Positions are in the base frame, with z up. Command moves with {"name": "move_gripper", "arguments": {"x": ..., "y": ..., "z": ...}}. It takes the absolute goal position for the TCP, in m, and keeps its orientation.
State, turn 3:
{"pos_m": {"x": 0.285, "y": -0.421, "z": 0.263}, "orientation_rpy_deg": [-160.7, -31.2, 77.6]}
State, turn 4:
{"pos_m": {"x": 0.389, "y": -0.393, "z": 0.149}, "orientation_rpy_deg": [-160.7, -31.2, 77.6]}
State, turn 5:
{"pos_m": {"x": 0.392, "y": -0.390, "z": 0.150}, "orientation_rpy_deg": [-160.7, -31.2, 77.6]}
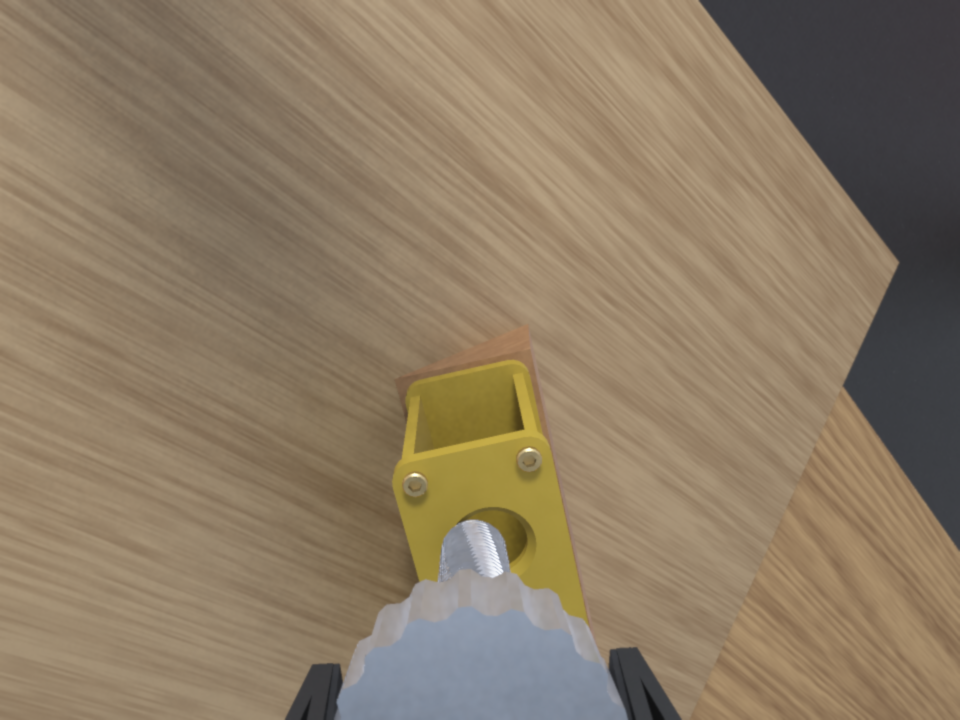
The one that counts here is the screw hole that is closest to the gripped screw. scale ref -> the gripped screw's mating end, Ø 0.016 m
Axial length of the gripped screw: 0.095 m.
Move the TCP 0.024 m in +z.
{"name": "move_gripper", "arguments": {"x": 0.392, "y": -0.390, "z": 0.174}}
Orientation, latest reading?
[-160.7, -31.2, 77.6]
